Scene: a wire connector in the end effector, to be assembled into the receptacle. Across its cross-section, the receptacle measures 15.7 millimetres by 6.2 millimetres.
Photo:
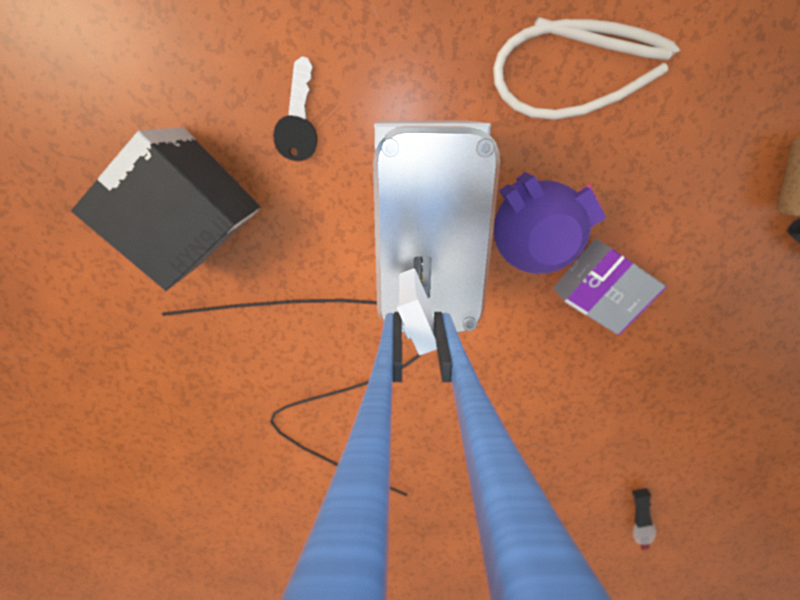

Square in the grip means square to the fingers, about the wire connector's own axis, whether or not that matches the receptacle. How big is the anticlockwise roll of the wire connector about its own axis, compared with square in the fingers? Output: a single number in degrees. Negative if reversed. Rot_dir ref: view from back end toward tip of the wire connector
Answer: 23

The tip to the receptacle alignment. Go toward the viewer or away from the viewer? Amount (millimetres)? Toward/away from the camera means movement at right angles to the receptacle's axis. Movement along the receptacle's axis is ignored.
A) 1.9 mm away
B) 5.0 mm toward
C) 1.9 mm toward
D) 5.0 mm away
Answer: C

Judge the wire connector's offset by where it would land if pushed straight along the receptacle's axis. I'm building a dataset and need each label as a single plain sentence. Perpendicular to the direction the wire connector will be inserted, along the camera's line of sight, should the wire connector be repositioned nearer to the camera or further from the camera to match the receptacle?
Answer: It should be repositioned nearer to the camera.

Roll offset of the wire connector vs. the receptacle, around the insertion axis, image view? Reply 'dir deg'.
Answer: ccw 23

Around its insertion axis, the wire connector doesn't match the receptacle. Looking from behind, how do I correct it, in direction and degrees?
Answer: Clockwise by 23°
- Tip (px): (415, 290)
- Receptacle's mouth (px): (422, 277)
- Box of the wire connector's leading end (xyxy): [399, 267, 430, 311]
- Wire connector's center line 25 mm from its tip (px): (418, 326)
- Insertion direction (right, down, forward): [0.00, -0.43, 0.90]
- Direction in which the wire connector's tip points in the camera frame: [0.00, -0.43, 0.90]
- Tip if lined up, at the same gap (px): (423, 284)
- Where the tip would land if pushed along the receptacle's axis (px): (414, 283)
